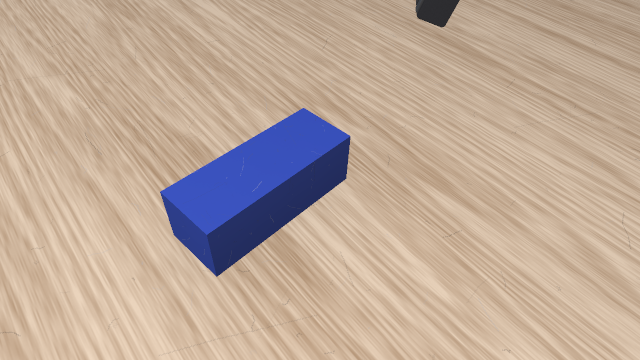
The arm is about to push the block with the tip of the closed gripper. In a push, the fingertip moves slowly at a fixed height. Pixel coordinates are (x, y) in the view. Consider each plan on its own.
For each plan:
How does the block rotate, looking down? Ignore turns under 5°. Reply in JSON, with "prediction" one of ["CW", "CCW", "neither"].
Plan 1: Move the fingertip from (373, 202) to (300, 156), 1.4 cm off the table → {"prediction": "CCW"}
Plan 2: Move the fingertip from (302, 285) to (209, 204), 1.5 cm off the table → {"prediction": "CW"}
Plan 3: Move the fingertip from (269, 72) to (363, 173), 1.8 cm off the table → {"prediction": "CW"}
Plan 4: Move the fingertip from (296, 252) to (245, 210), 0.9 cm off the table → {"prediction": "CW"}
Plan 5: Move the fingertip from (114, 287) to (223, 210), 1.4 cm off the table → {"prediction": "neither"}
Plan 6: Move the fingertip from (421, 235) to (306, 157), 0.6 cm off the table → {"prediction": "CCW"}
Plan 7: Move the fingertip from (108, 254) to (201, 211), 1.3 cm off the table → {"prediction": "neither"}
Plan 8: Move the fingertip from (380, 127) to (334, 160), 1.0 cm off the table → {"prediction": "neither"}
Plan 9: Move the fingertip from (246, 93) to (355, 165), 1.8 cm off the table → {"prediction": "CW"}
